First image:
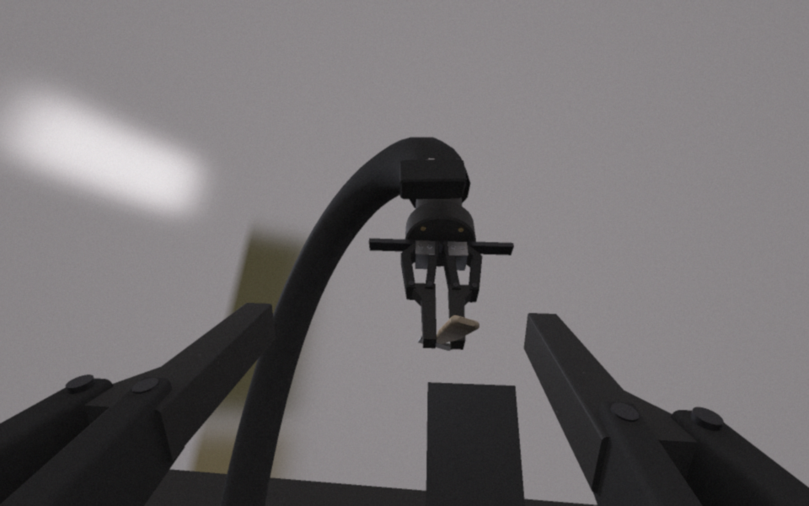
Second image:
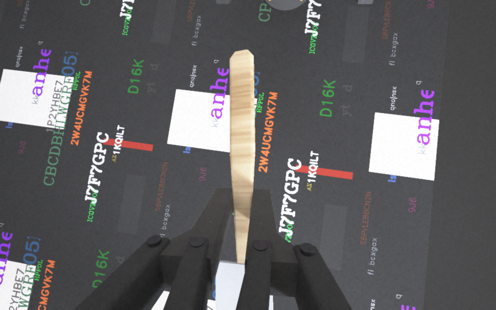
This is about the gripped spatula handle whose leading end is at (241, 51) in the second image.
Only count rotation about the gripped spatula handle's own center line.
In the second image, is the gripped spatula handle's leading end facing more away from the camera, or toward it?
away
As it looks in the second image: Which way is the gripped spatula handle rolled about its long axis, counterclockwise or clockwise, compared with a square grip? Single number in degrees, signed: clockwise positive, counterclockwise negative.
-12.2
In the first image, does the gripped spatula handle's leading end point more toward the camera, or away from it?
toward
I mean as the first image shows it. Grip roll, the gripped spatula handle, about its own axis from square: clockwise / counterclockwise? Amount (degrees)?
12.2° clockwise
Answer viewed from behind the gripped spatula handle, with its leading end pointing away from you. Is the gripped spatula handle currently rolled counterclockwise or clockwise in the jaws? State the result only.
counterclockwise
